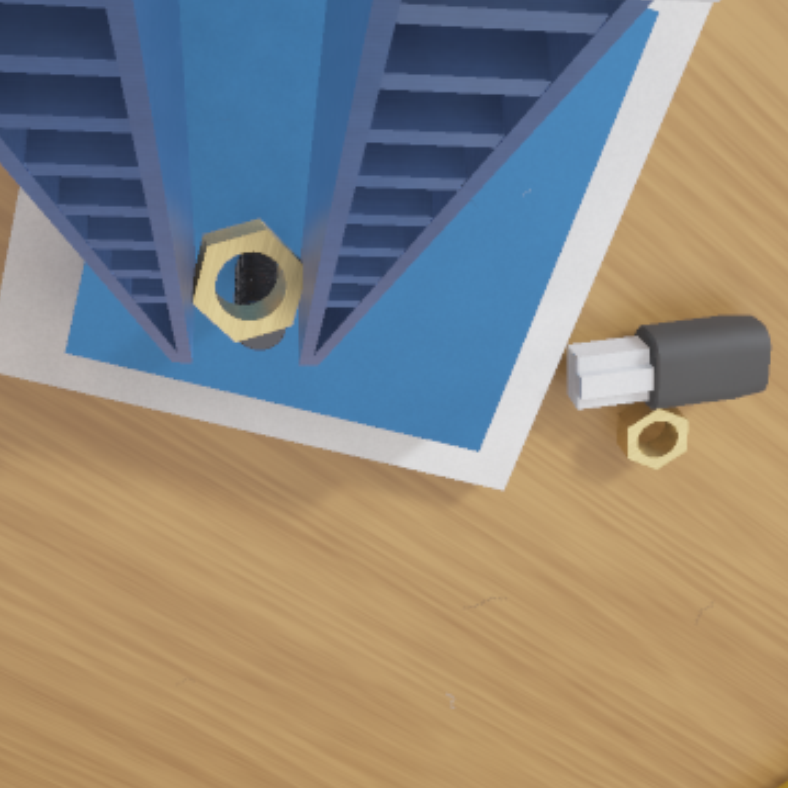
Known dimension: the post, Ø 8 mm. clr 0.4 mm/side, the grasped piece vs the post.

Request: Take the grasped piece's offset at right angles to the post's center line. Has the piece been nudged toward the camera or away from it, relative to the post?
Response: Toward it
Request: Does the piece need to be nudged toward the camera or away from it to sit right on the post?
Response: Away from it
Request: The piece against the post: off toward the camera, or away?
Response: toward the camera
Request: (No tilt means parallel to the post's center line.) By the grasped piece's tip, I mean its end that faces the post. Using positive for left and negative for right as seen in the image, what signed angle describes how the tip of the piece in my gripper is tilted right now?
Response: 7°
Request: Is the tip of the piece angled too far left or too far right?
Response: Too far left
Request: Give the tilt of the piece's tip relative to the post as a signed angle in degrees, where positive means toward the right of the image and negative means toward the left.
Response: -7°
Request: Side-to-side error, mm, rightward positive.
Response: -2.1 mm
